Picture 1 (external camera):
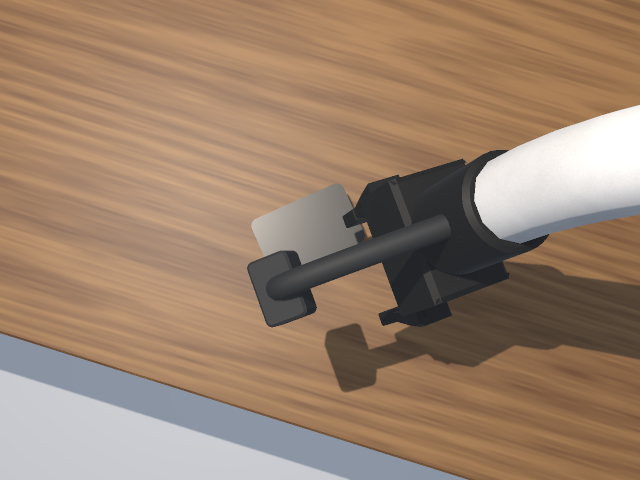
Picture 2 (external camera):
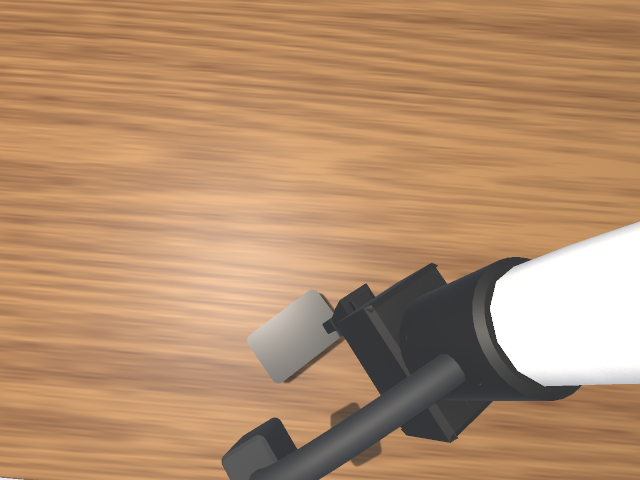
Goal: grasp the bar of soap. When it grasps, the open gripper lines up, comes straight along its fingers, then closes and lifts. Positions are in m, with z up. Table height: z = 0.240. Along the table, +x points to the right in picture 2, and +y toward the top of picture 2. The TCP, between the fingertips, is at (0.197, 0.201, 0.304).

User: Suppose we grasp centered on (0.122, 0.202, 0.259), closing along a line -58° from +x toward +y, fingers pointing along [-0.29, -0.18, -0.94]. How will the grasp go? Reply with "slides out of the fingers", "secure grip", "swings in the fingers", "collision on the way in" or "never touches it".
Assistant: secure grip
